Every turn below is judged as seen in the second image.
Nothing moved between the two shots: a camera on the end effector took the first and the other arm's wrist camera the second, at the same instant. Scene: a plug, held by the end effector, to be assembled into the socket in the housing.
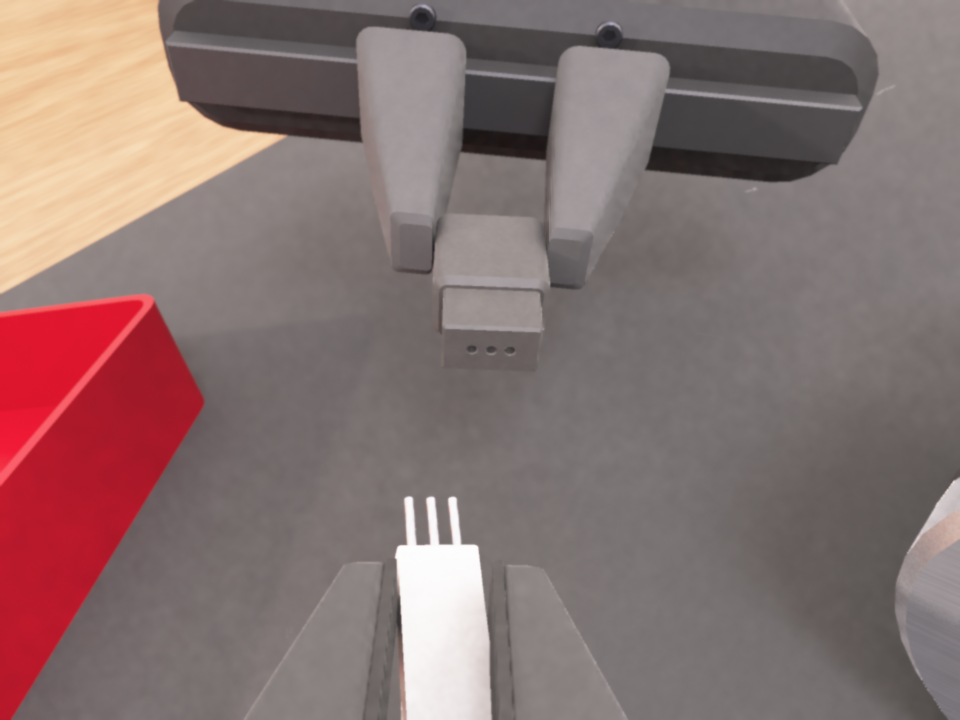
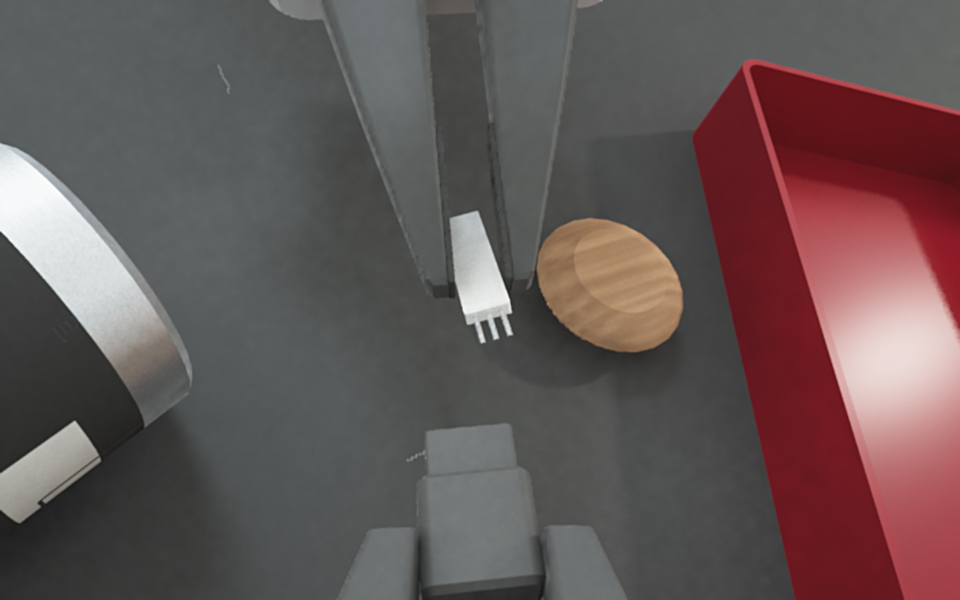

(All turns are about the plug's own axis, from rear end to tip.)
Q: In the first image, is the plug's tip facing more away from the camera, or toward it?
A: Away
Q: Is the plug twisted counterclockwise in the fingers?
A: Yes
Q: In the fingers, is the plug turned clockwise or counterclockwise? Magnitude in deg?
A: Counterclockwise, 9°
